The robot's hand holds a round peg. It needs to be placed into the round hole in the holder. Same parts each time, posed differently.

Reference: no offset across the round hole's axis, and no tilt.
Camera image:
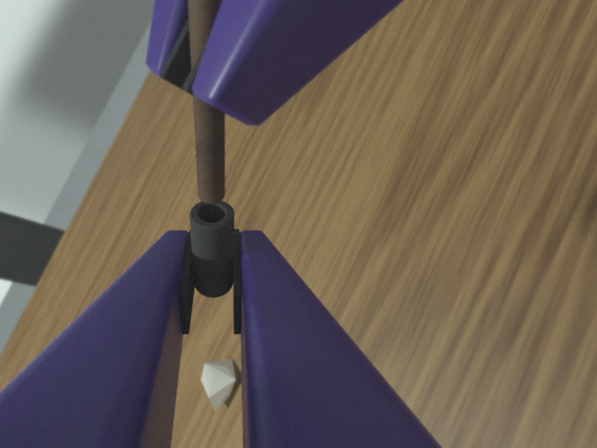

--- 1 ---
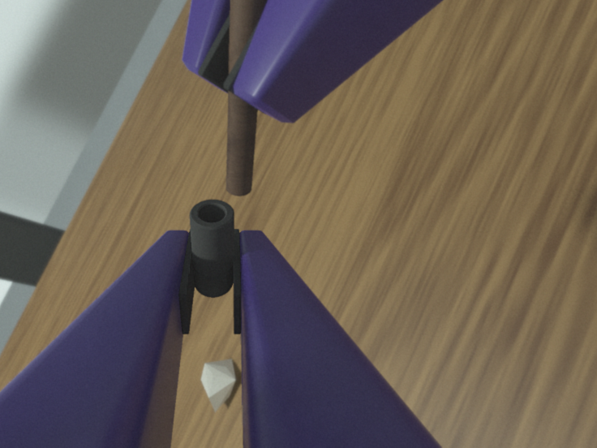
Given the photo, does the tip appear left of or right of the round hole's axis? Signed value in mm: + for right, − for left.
6

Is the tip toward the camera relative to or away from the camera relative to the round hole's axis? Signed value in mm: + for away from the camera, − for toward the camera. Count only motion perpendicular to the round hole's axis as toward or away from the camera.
3

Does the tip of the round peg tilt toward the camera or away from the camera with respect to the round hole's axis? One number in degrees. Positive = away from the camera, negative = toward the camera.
2

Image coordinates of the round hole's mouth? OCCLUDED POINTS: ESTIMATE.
(212, 212)

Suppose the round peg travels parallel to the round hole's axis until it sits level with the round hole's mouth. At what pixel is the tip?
(238, 203)

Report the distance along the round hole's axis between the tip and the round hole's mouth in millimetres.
5 mm

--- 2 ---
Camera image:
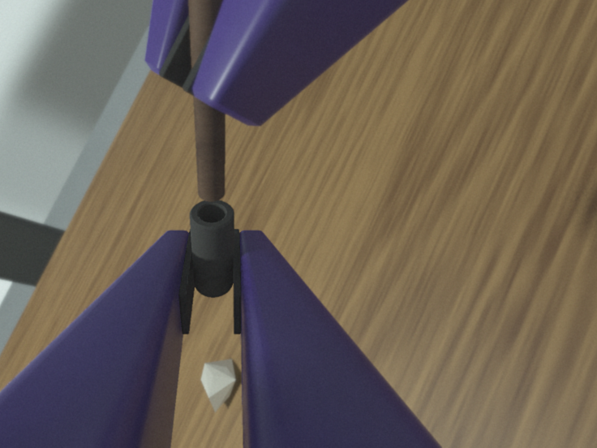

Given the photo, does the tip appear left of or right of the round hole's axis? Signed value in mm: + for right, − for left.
0

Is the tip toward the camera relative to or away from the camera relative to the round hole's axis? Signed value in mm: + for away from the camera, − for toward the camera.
0

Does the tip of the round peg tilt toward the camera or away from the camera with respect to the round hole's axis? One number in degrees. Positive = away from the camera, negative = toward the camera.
2

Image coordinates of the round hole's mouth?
(212, 212)

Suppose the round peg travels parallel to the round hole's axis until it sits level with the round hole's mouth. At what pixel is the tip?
(212, 212)

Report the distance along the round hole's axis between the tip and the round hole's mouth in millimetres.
6 mm

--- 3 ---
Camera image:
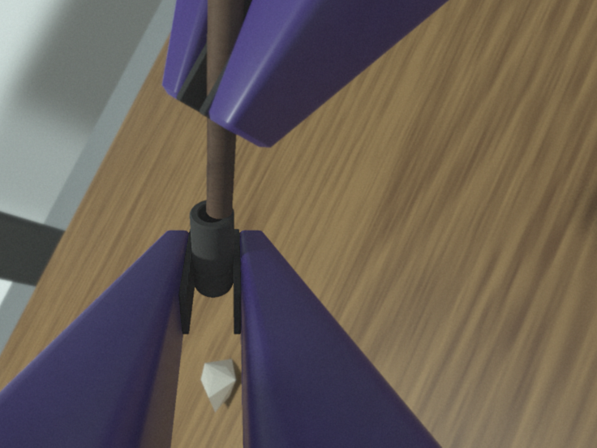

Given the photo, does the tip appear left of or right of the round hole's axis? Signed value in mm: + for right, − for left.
2

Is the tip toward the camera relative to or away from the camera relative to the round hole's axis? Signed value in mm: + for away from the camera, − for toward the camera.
0

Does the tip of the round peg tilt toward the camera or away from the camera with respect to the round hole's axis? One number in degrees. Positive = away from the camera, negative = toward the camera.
-1

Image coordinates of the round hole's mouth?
(212, 212)

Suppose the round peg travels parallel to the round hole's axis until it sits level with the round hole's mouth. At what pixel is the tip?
(219, 211)

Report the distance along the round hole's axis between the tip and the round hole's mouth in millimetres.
0 mm

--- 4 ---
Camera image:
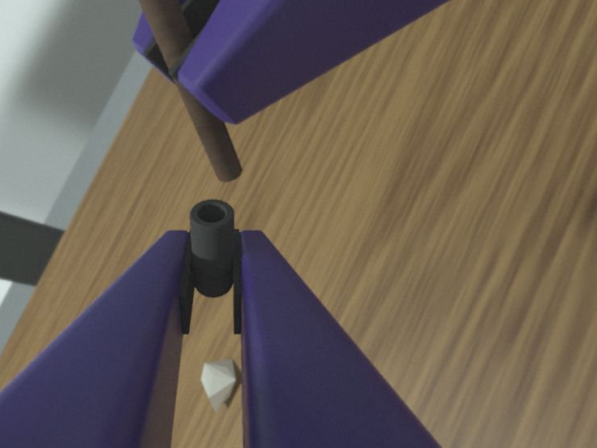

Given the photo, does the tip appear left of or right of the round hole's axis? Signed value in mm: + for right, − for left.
4

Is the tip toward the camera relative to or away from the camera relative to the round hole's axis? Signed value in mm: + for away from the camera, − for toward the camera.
3

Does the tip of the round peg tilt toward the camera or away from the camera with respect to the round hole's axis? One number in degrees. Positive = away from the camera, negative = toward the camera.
4

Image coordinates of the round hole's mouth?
(212, 212)

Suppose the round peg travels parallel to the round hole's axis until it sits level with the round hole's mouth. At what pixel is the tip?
(229, 203)

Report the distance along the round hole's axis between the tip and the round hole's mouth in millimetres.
8 mm

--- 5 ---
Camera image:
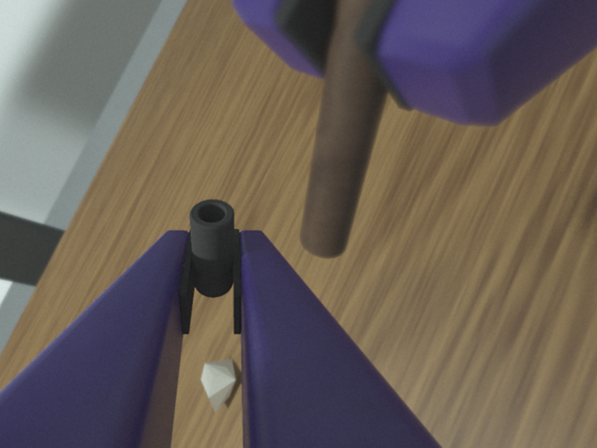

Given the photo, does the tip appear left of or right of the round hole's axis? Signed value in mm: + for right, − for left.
18

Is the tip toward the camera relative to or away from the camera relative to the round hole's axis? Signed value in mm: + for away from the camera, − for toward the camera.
-26

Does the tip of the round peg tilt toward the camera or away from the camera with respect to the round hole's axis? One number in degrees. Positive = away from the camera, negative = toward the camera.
2

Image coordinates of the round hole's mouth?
(212, 212)

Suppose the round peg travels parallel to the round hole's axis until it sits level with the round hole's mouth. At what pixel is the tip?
(304, 331)

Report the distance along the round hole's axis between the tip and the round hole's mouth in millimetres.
20 mm

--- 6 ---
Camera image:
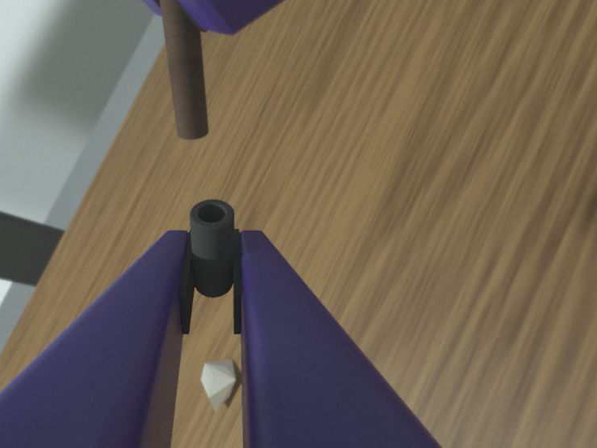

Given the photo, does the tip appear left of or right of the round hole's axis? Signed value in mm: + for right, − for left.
-3

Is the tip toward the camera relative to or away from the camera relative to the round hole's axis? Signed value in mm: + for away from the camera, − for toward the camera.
-2

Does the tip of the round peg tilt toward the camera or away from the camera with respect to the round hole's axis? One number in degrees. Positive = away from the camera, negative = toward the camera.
-2

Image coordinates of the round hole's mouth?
(212, 212)

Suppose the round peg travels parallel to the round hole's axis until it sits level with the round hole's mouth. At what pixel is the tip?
(197, 219)

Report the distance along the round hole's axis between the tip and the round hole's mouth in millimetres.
21 mm

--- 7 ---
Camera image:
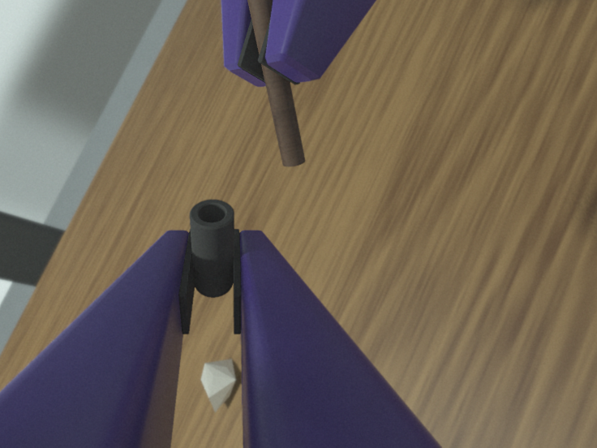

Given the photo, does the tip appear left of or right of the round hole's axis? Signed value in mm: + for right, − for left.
19

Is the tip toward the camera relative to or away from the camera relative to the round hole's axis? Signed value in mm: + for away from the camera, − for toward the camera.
17

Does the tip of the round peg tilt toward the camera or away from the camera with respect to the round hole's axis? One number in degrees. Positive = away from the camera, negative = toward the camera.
-15

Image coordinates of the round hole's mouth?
(212, 212)

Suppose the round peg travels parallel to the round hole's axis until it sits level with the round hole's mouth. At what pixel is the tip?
(292, 173)

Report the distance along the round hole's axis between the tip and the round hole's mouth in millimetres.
3 mm
